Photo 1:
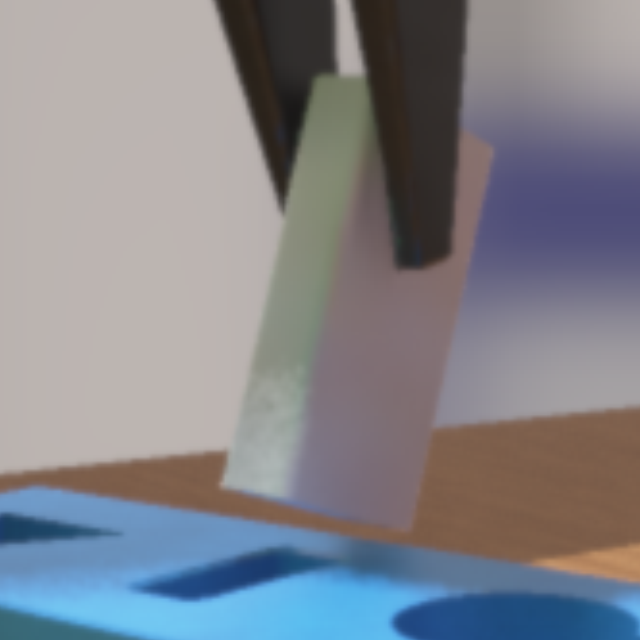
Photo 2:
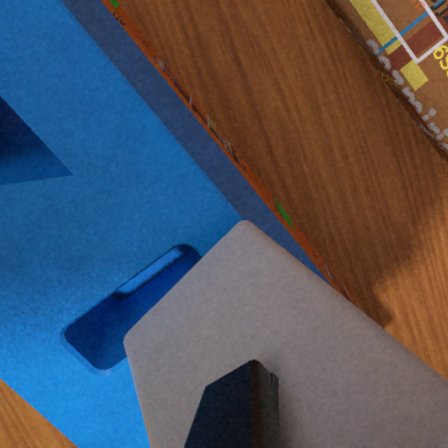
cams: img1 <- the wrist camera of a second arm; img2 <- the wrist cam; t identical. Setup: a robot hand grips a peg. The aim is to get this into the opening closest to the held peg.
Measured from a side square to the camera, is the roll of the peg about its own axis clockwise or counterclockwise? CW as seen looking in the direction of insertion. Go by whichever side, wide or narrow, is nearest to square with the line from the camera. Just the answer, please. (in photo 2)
Counterclockwise

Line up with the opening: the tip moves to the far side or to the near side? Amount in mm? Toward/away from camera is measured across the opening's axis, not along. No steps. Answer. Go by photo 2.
Far side, 10.4 mm

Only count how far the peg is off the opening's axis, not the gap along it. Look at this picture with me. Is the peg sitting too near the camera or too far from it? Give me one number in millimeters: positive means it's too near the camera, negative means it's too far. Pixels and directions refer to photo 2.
+10.4 mm

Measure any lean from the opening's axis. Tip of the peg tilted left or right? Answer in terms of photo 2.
Left

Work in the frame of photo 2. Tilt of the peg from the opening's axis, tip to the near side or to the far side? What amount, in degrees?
Far side, 11 degrees

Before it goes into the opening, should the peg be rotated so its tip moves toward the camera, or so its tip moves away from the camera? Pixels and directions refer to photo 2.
It should be rotated so its tip moves toward the camera.
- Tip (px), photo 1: (319, 510)
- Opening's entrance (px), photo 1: (241, 571)
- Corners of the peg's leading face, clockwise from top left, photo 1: (214, 485), (283, 498), (416, 534), (350, 521)
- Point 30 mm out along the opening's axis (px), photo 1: (238, 407)
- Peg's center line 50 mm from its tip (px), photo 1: (376, 253)
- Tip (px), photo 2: (205, 297)
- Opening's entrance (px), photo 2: (143, 310)
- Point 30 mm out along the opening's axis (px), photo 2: (127, 404)
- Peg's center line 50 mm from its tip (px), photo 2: (292, 429)
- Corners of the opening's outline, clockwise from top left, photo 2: (57, 335), (186, 241), (226, 286), (101, 377)
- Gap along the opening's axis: 8.7 mm
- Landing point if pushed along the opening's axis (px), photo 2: (205, 276)
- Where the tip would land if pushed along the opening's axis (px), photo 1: (319, 555)

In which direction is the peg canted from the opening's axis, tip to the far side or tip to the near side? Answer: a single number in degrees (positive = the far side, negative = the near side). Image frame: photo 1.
-13

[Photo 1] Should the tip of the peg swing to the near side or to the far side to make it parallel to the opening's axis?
Far side
